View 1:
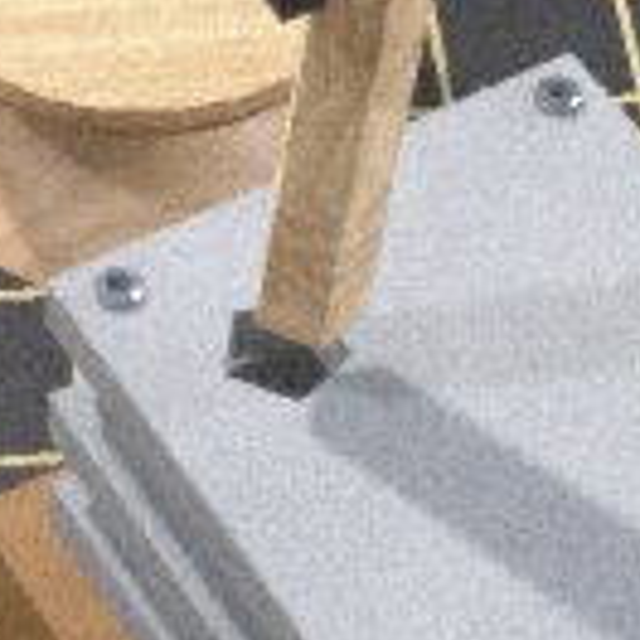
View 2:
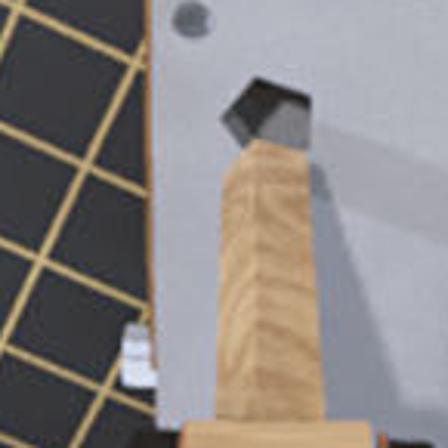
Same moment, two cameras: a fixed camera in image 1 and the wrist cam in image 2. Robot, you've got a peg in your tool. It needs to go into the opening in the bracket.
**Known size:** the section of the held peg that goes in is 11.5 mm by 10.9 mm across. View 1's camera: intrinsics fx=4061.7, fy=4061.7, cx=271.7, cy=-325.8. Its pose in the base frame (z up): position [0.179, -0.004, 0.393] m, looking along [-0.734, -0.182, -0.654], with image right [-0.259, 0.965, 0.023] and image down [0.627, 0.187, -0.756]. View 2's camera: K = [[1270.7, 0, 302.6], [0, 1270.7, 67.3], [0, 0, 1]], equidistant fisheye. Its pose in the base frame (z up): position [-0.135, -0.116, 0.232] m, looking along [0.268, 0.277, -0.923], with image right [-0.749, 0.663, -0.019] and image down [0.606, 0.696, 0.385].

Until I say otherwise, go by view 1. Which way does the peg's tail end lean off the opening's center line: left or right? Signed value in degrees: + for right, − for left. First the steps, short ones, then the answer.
Tip at (305, 306)
30 mm back along its center line: (343, 109)
If it were straight, that would be at (314, 98)
The difference has a component of 29.3 px right
At about 10.6 px/mm, that's 29.3 / 10.6 = 2.8 mm
Its tail end leans asin(2.8 / 30) = 5° that way, so its tip points left
So: +5
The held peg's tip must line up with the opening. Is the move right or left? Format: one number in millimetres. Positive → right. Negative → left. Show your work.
Tip at (305, 306), opening at (284, 348)
Gap along the axis ≈ 9.6 mm
Pushed straight in, it lands at (303, 368)
Its miss has a component of 19.6 px right
Scale that way ≈ 9.9 px/mm
Offset = 19.6 / 9.9 = 2.0 mm
So: -2.0
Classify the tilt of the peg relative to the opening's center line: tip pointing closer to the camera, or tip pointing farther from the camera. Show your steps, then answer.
Tip at (305, 306)
30 mm back along its center line: (343, 109)
If it were straight, that would be at (314, 98)
The difference has a component of 8.6 px closer to the camera
At about 7.77 px/mm, that's 8.6 / 7.77 = 1.1 mm
Its tail end leans asin(1.1 / 30) = 2° that way, so its tip points farther from the camera
So: Farther
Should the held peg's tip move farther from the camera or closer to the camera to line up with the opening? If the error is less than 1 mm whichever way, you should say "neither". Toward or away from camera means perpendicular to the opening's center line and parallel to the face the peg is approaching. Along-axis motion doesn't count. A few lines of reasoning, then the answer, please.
View 1: tip at (305, 306), opening at (284, 348)
View 2: tip at (268, 173), opening at (269, 121)
Let g be the gap along the axis, d the offset away from view 1's camera, and s the offset to the right in view 1
s ≈ 2.0 mm
In view 1 it looks 4.2 mm out along the axis: 0.64 g + 0.77 d = 4.2
In view 2 it looks 6.9 mm out along the axis: 0.43 g - 0.79 d + 0.45 s = 6.9
Solving: g = 9.5 mm, d = -2.4 mm
So: Farther
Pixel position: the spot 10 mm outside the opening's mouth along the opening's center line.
(286, 283)
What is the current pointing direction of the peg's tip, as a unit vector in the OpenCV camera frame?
[-0.11, 0.72, 0.68]
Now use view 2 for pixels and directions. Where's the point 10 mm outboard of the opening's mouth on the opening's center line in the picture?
(266, 153)
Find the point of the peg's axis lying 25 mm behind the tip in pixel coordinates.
(270, 287)
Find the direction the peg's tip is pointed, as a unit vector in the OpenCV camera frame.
[-0.03, -0.46, 0.89]
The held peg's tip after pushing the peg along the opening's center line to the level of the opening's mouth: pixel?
(271, 141)
